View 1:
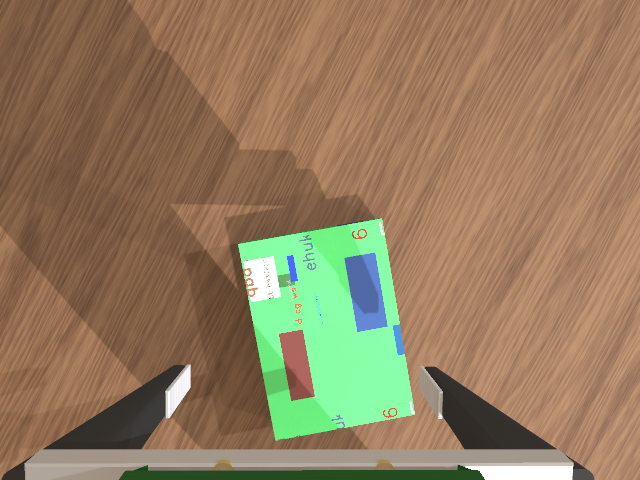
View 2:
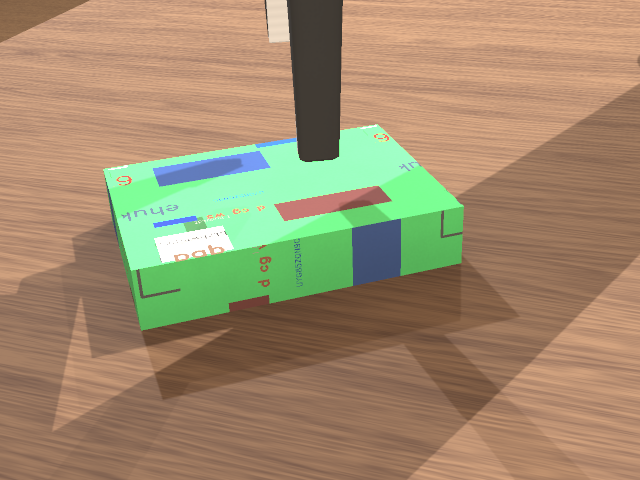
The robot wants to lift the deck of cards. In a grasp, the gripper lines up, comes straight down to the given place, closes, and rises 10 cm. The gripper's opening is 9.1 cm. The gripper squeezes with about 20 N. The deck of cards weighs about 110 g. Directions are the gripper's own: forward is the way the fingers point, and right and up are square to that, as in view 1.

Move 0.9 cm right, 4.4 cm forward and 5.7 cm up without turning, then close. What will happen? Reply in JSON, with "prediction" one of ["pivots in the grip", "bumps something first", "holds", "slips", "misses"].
{"prediction": "slips"}
